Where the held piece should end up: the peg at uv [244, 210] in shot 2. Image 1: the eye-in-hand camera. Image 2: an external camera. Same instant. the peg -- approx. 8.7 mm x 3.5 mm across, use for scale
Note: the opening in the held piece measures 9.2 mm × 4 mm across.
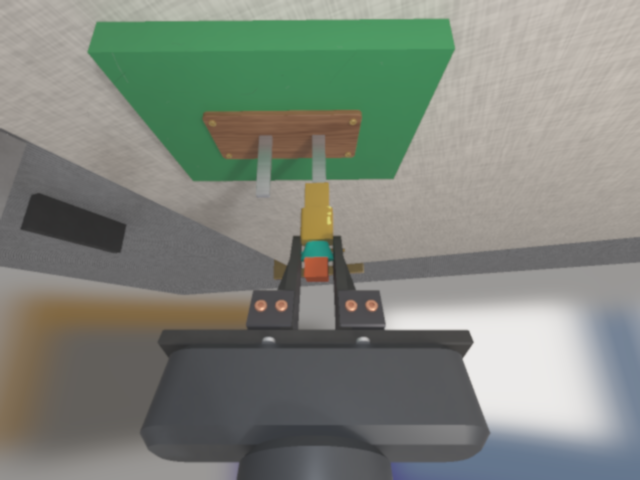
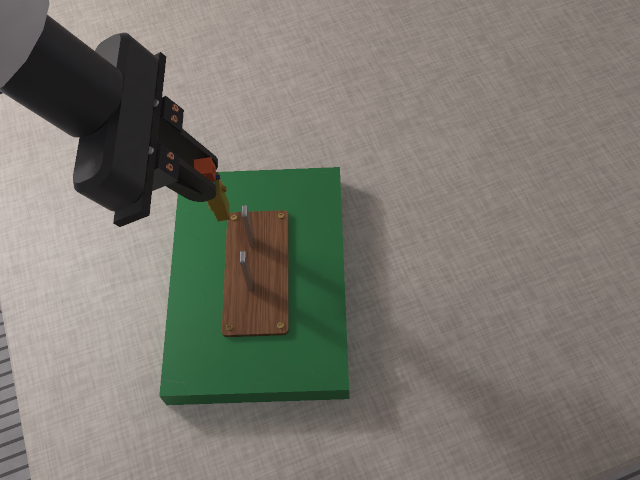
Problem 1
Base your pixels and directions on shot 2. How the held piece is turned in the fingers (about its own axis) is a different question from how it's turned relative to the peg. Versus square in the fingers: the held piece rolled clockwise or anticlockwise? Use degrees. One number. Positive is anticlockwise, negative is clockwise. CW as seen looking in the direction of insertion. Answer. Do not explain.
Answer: 5
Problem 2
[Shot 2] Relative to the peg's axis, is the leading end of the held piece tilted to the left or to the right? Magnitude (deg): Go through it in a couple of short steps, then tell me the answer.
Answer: Leading end at (223, 212)
50 mm back along its center line: (205, 172)
If it were straight, that would be at (211, 170)
The difference has a component of 5.7 px to the left
At about 1.59 px/mm, that's 5.7 / 1.59 = 3.6 mm
Its back end leans asin(3.6 / 50) = 4° that way, so its leading end points to the right
So: Right, 4°
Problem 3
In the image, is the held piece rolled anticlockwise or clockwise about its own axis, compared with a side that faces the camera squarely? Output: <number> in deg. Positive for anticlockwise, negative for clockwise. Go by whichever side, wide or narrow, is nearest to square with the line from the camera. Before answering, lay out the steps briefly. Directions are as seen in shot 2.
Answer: Across its leading end, its midline runs from (217, 213) to (229, 211)
Square to the camera, that would run from (217, 214) to (229, 209)
So it's rolled about 18° clockwise
So: -18
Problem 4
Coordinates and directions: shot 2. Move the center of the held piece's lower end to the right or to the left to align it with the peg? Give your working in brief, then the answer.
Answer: Leading end at (223, 212), peg at (244, 210)
Gap along the axis ≈ 0.5 mm
Pushed straight on, it lands at (223, 212)
Its miss has a component of 20.4 px to the left
Scale that way ≈ 1.45 px/mm
Offset = 20.4 / 1.45 = 14.1 mm
So: Right
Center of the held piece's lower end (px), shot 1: (317, 186)
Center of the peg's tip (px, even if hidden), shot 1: (319, 196)
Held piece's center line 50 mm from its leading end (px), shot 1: (317, 266)
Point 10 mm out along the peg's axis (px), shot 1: (319, 210)
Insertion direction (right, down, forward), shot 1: [-0.01, -0.95, 0.31]
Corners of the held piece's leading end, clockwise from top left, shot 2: (216, 204), (229, 202), (230, 219), (217, 221)
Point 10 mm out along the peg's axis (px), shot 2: (242, 202)
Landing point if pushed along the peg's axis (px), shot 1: (317, 185)
